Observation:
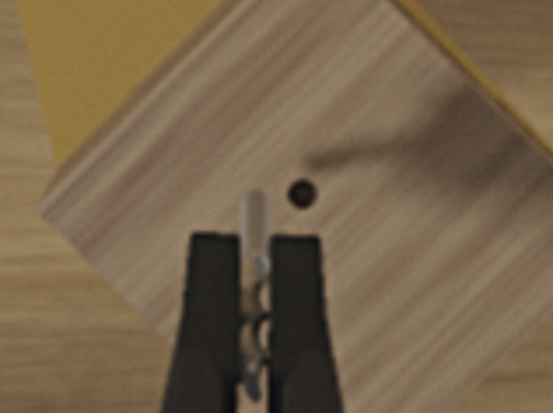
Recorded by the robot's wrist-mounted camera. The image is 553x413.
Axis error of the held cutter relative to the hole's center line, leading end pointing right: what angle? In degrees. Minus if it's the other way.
0
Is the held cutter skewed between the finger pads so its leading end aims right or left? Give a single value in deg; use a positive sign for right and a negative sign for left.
0
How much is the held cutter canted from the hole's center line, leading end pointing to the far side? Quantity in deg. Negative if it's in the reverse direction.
0
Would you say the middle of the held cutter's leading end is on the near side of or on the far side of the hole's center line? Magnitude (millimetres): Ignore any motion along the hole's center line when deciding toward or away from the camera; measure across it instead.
near side, 3.2 mm
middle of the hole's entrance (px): (302, 194)
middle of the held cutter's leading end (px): (255, 201)
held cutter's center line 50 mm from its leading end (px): (252, 378)
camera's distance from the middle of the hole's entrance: 18.0 cm
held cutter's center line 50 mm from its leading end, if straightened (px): (252, 377)
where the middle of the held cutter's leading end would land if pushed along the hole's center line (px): (255, 176)
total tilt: 0°
